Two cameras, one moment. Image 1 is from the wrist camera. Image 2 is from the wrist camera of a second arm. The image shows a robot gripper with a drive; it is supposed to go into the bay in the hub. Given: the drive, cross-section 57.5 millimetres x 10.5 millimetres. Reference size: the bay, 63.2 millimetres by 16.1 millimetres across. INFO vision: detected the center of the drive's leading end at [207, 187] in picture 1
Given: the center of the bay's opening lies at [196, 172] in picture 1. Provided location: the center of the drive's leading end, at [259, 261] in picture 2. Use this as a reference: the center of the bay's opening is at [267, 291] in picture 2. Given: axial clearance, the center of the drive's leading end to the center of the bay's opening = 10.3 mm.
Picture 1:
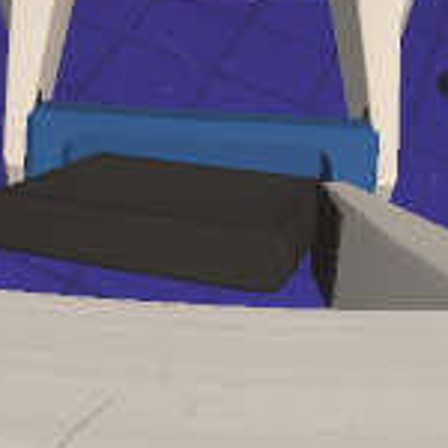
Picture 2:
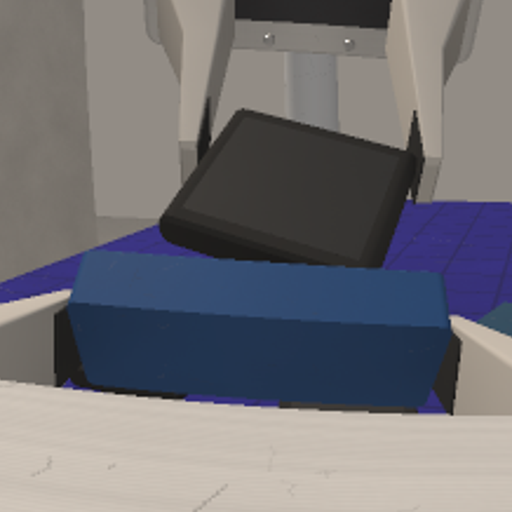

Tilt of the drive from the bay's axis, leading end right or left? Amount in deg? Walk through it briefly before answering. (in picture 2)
Leading end at [259, 261]
50 mm back along its center line: [322, 144]
If it were straight, that would be at [271, 139]
The difference has a component of 51.4 px right
At about 3.36 px/mm, that's 51.4 / 3.36 = 15.3 mm
Its back end leans asin(15.3 / 50) = 18° that way, so its leading end points left
=> Left, 18°

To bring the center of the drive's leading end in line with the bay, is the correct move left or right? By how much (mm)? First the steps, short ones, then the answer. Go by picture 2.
Leading end at [259, 261], bay at [267, 291]
Gap along the axis ≈ 10.3 mm
Pushed straight in, it lands at [256, 293]
Its miss has a component of 10.2 px left
Scale that way ≈ 4.22 px/mm
Offset = 10.2 / 4.22 = 2.4 mm
=> Right, 2.4 mm
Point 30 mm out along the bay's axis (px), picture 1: [198, 206]
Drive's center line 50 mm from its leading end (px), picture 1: [124, 241]
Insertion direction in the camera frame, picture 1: [0.04, -0.07, 1.00]
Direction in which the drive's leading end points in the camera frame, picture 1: [0.34, -0.02, 0.94]
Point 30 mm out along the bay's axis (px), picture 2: [273, 206]
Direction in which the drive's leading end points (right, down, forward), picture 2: [-0.36, 0.64, -0.68]
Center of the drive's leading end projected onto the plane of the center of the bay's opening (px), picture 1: [206, 176]

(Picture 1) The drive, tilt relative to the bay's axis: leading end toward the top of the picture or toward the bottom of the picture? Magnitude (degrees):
Down, 2°

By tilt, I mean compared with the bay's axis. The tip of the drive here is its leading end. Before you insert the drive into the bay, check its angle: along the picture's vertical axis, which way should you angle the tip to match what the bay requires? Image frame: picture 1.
Up

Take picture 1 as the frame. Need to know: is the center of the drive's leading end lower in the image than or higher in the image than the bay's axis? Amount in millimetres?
Lower, 1.0 mm
